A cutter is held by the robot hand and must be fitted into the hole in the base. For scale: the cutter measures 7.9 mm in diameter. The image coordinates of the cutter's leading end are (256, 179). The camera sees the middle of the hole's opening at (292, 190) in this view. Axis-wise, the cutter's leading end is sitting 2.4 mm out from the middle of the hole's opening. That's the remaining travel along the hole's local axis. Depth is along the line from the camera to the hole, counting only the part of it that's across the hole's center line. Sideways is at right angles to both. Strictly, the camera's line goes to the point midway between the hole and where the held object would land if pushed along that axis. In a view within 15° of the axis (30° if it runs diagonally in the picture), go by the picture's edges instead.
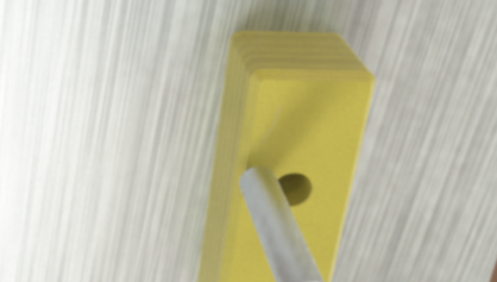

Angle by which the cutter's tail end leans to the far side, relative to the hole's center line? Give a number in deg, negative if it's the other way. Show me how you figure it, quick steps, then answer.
If it were straight, the cutter would be seen about 39° from end-on
It's seen about 39° from end-on
Its tail end leans 39 - 39 = 0°
Final answer: 0
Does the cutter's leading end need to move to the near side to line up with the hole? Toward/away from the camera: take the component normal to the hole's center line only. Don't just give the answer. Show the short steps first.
Leading end at (256, 179), hole at (292, 190)
Gap along the axis ≈ 2.4 mm
Pushed straight in, it lands at (254, 172)
Its miss has a component of 30.8 px to the near side
Scale that way ≈ 3.71 px/mm
Offset = 30.8 / 3.71 = 8.3 mm
Final answer: no
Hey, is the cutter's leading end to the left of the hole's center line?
yes
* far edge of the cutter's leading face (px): (261, 190)
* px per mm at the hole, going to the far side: 3.6
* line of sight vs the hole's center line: 41 deg
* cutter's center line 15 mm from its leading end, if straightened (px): (276, 225)
